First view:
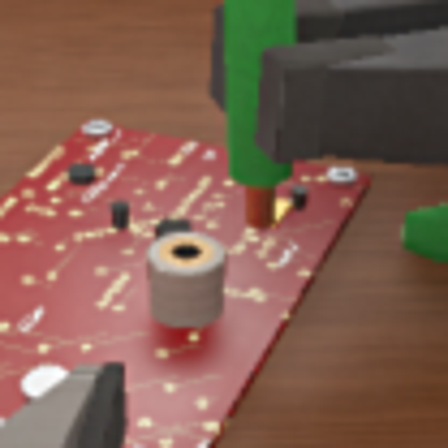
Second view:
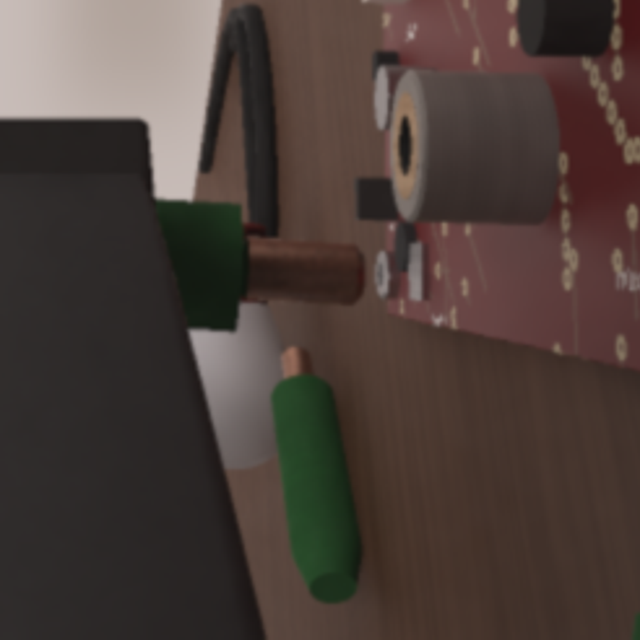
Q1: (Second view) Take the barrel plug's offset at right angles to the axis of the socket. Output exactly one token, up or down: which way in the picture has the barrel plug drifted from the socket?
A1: down
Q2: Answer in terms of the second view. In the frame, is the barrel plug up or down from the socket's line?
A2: It's down from the line in the frame.
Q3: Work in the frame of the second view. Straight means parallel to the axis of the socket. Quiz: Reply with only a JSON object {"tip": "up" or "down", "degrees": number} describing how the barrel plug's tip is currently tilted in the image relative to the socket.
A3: {"tip": "down", "degrees": 2}
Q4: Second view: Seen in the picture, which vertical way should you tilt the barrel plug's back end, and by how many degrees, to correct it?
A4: Down, 2°
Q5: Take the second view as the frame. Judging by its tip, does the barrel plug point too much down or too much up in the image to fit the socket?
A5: down
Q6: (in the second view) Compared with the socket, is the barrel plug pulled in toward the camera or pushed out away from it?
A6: Pulled in
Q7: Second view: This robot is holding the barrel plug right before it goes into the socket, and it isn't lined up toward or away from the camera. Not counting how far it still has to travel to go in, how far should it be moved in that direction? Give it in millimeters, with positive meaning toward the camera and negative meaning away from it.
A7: -6 mm
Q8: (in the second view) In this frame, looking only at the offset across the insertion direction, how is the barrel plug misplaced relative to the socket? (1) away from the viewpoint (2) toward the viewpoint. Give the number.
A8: 2
